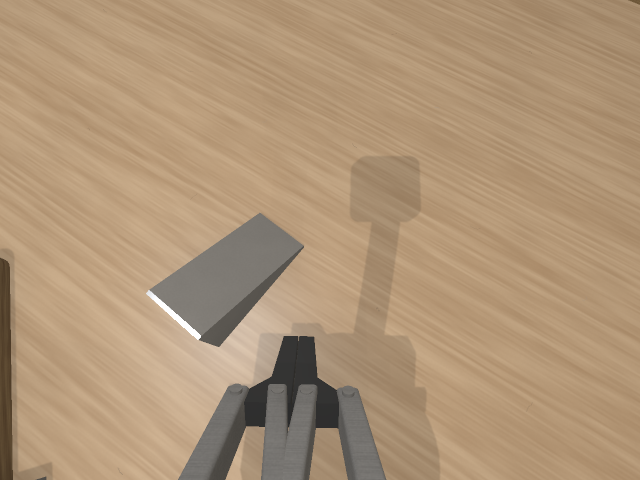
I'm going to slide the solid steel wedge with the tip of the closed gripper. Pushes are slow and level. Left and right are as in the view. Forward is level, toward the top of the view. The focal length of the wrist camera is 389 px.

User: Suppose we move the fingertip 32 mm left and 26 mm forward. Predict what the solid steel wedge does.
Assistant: It slides along with almost no turn.
